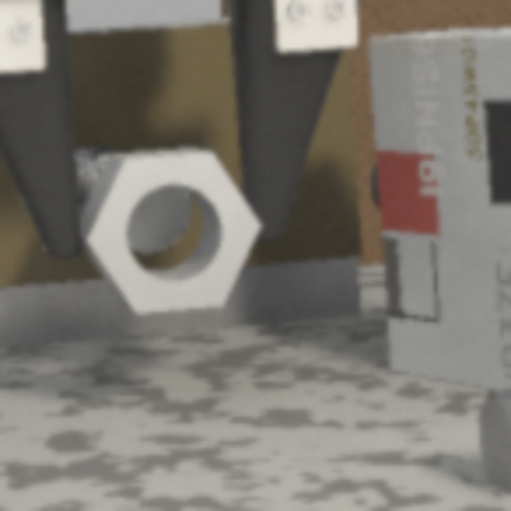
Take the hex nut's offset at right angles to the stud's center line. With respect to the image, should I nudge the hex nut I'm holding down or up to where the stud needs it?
up

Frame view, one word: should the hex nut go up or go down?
up
